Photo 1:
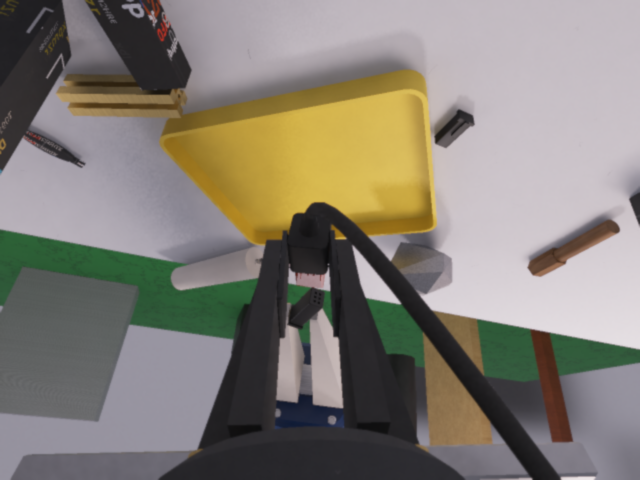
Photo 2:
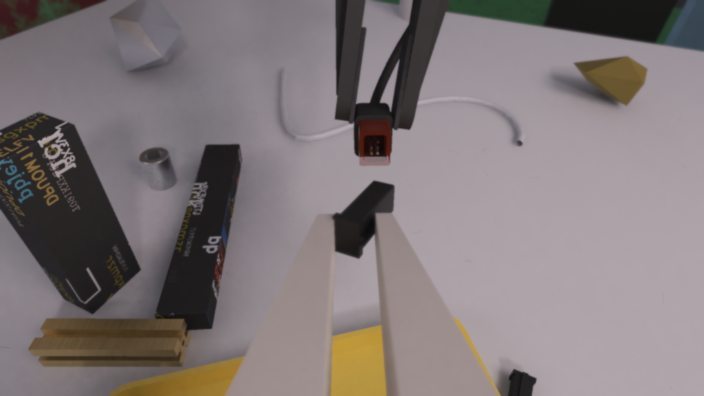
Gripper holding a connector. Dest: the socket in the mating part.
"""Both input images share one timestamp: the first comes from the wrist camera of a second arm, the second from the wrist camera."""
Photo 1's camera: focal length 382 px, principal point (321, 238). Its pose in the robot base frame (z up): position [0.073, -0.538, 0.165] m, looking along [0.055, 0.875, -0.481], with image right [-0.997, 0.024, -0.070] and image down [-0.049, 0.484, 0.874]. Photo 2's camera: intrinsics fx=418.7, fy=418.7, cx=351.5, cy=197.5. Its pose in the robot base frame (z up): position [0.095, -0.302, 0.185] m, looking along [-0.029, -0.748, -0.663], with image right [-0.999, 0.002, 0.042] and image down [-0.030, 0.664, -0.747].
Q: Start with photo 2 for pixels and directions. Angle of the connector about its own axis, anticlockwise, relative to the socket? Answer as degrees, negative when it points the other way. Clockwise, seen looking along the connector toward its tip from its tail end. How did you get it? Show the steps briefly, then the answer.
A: Across its tip, its midline runs from (372, 192) to (394, 198)
Matched to the socket, that would run from (372, 192) to (394, 198)
So it's rolled about 0°
Answer: 0
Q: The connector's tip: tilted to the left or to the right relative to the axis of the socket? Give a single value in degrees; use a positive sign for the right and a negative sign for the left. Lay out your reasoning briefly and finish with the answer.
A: Tip at (383, 195)
20 mm back along its center line: (349, 233)
If it were straight, that would be at (390, 238)
The difference has a component of 39.1 px to the left
At about 4.25 px/mm, that's 39.1 / 4.25 = 9.2 mm
Its tail end leans asin(9.2 / 20) = 27° that way, so its tip points to the right
Answer: +27
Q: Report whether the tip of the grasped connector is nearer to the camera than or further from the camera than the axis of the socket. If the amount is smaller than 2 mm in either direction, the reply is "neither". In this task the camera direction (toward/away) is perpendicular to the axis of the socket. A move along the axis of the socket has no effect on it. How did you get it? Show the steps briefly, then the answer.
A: Photo 2: tip at (383, 195), socket at (375, 148)
Photo 1: tip at (317, 297), socket at (311, 273)
Let g be the gap along the axis, d the offset away from photo 2's camera, and s the offset to the right in photo 2
s ≈ 0.5 mm
In photo 2 it looks 12.9 mm out along the axis: 0.4 g + 0.91 d = 12.9
In photo 1 it looks 10.0 mm out along the axis: 0.58 g - 0.77 d + 0.27 s = 10.0
Solving: g = 22.6 mm, d = 4.2 mm
Answer: further
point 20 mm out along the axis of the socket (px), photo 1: (313, 301)
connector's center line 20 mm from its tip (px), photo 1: (297, 315)
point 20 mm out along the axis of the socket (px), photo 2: (379, 178)
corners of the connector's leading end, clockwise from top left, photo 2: (373, 179), (395, 184), (393, 211), (372, 205)
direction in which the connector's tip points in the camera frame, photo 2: [0.46, -0.45, 0.77]
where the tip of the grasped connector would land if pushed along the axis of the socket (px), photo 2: (378, 160)
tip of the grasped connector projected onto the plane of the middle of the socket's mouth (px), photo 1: (316, 264)
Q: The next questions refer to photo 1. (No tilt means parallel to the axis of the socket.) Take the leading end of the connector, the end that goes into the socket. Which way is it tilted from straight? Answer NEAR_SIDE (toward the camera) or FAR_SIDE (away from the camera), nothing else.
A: NEAR_SIDE
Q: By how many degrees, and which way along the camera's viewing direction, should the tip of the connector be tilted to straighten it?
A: 5° away from the camera
